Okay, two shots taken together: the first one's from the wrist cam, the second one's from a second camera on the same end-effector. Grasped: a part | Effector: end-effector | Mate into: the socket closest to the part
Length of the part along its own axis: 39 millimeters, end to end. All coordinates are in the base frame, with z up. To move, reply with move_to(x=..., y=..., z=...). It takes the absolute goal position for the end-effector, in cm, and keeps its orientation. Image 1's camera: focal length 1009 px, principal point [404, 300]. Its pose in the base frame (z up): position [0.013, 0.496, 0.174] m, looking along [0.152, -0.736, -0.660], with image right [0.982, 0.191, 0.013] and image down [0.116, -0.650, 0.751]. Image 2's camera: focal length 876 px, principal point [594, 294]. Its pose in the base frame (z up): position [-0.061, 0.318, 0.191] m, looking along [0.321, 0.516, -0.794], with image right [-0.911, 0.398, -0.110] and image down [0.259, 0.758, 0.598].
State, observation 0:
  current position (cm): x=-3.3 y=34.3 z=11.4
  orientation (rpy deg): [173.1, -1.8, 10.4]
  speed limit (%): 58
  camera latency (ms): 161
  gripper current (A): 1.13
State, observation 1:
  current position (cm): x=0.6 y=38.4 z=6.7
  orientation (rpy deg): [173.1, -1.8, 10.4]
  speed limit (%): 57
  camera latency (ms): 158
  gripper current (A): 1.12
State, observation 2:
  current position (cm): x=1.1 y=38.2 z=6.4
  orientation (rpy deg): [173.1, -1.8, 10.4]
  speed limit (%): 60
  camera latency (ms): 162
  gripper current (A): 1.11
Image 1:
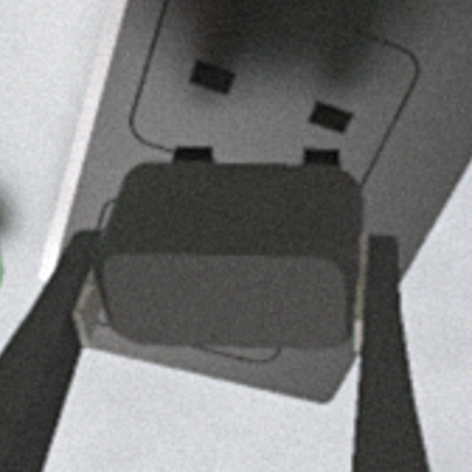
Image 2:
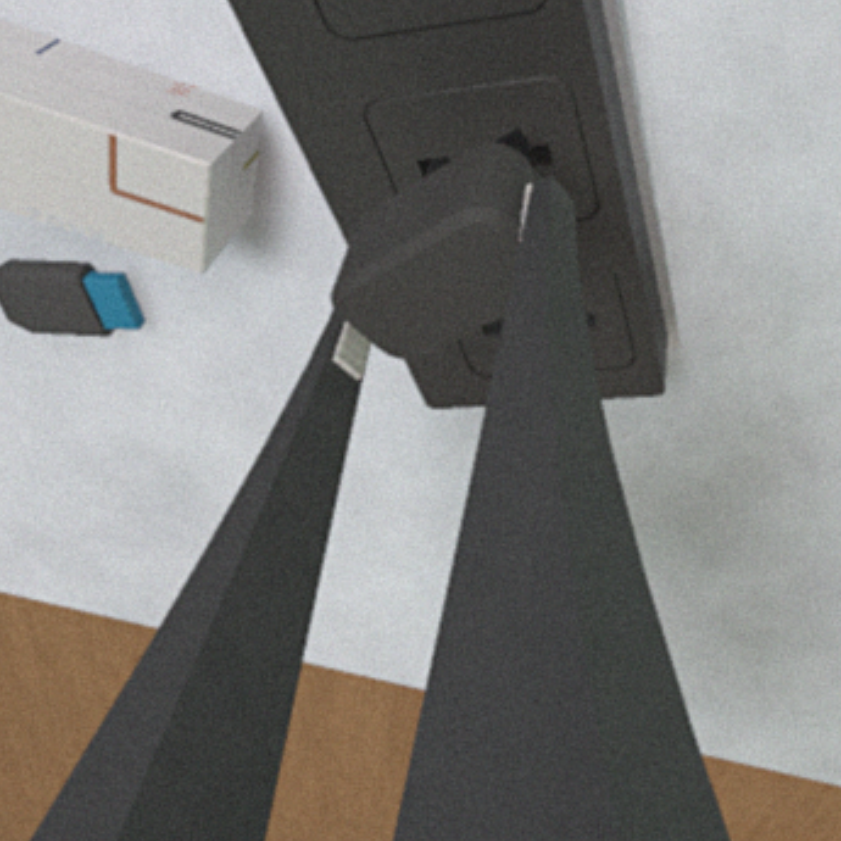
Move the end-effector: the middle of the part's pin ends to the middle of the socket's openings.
move_to(x=1.2, y=38.6, z=5.3)
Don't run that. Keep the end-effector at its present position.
move_to(x=1.1, y=38.2, z=6.4)
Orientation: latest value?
[173.1, -1.8, 10.4]
